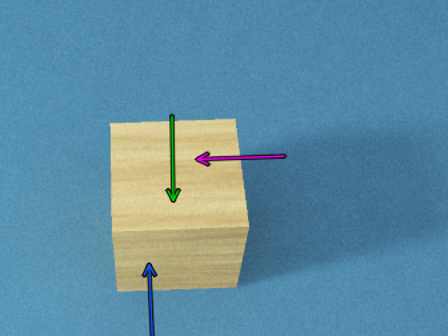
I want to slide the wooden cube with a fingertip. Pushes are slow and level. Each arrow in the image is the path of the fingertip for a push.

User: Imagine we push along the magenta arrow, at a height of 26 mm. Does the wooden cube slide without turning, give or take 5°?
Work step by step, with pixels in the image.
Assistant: The push goes from (284, 156) to (197, 159).
In the image, it goes mostly left.
The center of mass is at (174, 207).
The push's line passes above the center of mass.
Pushing left, above the center of mass, turns it counterclockwise.
Answer: No.
